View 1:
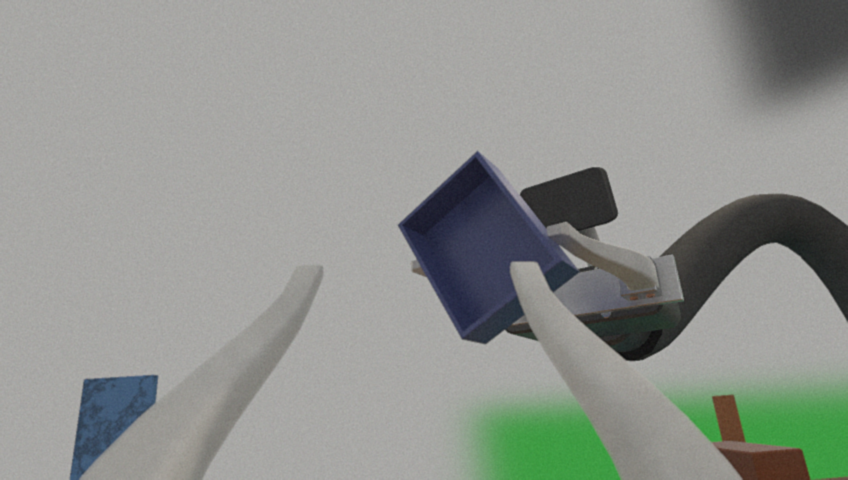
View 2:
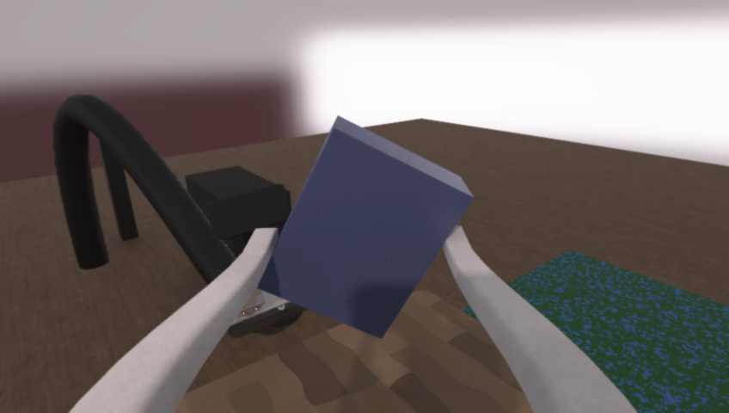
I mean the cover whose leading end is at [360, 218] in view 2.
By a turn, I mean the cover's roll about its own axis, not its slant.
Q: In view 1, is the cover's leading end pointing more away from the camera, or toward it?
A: Toward
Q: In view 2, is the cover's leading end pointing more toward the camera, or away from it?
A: Away
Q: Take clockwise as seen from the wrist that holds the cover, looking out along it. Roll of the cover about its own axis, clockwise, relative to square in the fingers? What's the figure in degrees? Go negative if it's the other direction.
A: 28
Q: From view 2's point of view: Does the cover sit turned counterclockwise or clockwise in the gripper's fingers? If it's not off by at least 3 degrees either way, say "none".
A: Clockwise
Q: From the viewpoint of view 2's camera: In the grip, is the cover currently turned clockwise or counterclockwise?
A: Clockwise
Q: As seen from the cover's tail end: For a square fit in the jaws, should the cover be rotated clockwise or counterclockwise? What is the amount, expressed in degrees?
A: 28 degrees counterclockwise
